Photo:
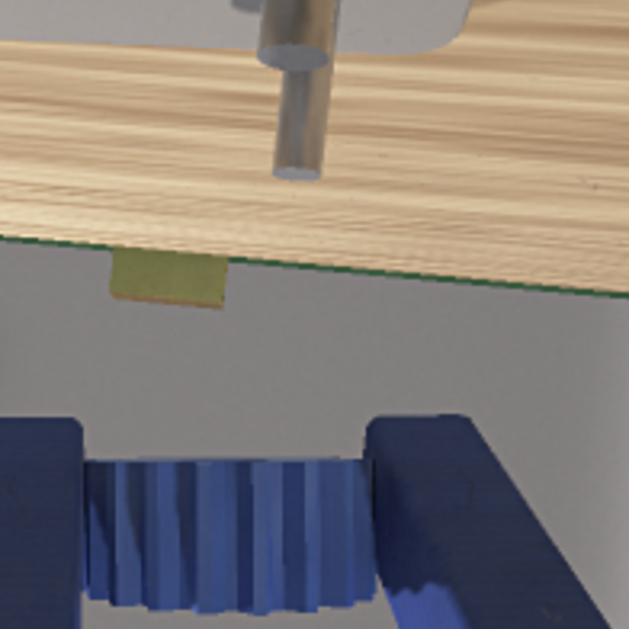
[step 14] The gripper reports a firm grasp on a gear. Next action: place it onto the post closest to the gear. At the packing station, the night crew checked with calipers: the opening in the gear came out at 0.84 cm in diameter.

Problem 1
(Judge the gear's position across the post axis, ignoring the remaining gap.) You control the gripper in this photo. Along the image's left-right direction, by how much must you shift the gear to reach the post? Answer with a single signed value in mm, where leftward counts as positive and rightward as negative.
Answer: -2 mm
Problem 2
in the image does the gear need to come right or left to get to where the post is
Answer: right
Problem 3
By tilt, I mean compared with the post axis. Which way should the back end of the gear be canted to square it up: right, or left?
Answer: It should be canted left.
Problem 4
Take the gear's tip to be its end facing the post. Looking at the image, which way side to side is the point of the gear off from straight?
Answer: Left
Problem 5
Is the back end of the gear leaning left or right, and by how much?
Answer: Right, 7°
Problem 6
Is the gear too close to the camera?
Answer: No.
